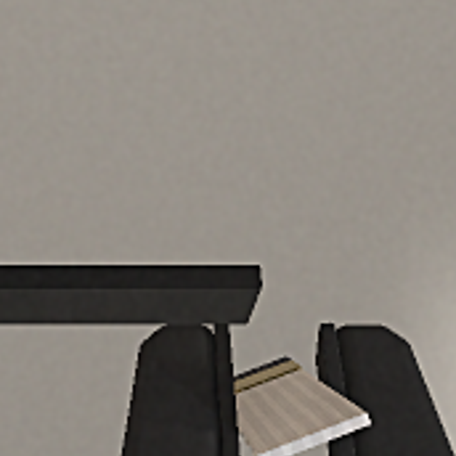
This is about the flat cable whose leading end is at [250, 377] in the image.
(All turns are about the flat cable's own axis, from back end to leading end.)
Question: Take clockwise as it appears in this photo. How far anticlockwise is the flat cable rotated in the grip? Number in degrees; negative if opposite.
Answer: 18.6
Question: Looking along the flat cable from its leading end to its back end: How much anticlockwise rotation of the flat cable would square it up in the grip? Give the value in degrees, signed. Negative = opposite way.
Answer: 18.6
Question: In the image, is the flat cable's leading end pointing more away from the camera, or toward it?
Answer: Away
